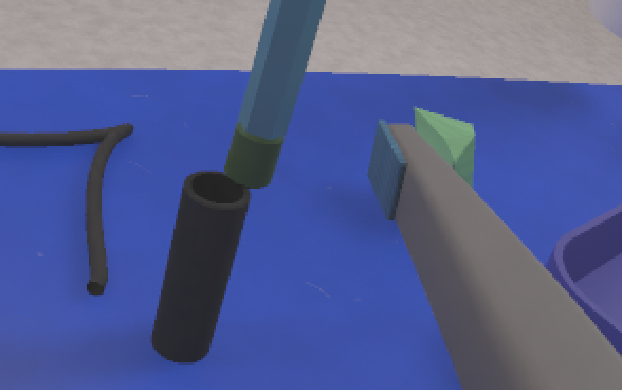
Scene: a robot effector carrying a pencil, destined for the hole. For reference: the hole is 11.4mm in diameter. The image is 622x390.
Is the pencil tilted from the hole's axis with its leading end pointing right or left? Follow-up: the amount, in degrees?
2° left

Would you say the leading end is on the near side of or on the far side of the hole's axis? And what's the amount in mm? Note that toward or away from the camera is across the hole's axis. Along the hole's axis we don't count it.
6.2 mm to the far side

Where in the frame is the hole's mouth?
(217, 188)

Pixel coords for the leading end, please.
(246, 177)

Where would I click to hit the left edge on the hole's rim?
(191, 181)

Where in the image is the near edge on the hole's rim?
(213, 202)

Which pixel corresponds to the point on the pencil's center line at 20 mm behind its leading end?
(271, 95)

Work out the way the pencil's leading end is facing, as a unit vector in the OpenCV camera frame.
[-0.18, 0.84, 0.51]

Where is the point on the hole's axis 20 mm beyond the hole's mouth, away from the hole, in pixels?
(236, 103)

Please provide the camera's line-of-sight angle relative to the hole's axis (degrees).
58

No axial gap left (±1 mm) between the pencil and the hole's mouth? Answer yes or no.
Yes

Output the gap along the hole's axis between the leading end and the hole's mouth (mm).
0.4

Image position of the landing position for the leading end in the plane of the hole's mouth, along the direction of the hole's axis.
(246, 179)

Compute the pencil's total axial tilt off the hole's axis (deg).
3

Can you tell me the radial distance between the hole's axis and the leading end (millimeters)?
8.3
